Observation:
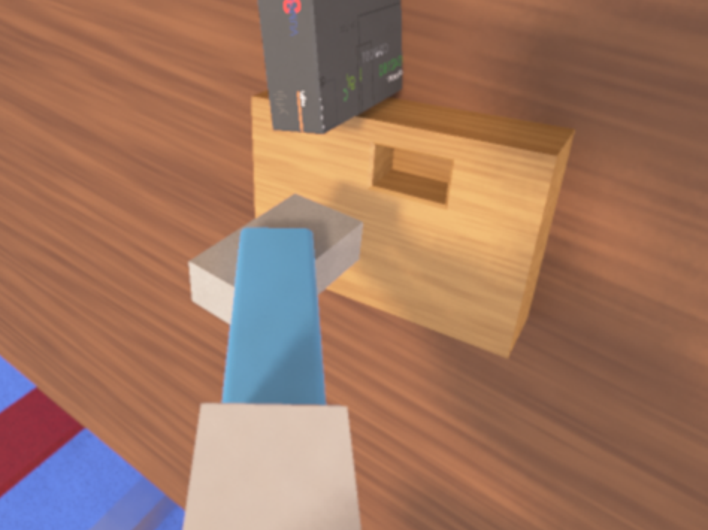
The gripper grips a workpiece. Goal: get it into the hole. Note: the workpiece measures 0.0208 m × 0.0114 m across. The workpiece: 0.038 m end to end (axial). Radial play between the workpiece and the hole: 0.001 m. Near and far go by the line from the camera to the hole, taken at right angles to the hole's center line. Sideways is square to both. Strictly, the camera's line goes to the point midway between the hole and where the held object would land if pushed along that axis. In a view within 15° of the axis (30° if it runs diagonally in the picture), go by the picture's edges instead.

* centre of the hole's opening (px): (408, 175)
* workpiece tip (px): (326, 225)
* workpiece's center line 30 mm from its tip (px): (248, 283)
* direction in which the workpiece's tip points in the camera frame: [0.64, -0.42, 0.64]
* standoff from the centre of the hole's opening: 31.8 mm
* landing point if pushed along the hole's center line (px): (380, 181)
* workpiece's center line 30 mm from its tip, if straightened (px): (256, 282)

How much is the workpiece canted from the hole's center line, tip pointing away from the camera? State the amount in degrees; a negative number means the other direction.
-5

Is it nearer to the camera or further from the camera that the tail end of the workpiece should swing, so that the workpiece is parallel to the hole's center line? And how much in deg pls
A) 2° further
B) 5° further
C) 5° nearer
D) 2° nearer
C

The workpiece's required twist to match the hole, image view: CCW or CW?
CCW

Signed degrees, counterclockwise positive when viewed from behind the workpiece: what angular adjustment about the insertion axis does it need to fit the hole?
+4

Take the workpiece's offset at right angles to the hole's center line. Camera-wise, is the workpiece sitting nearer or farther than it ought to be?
farther

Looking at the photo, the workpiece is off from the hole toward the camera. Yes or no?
No
